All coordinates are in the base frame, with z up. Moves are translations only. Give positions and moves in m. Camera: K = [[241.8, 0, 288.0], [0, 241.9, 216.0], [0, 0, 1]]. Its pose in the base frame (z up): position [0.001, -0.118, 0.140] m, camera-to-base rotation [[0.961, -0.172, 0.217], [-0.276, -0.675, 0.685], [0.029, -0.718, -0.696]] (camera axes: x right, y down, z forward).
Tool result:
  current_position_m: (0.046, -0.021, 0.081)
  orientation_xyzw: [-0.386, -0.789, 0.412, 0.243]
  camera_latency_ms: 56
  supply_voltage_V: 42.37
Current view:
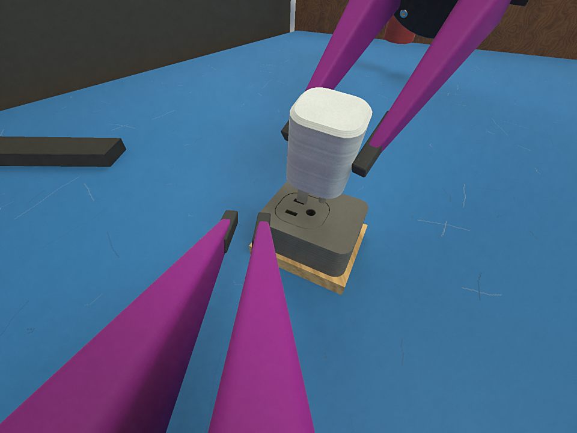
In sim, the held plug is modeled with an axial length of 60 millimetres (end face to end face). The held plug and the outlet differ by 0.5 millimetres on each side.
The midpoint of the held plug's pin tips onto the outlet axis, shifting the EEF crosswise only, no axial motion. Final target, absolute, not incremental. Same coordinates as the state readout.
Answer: (0.041, -0.018, 0.081)
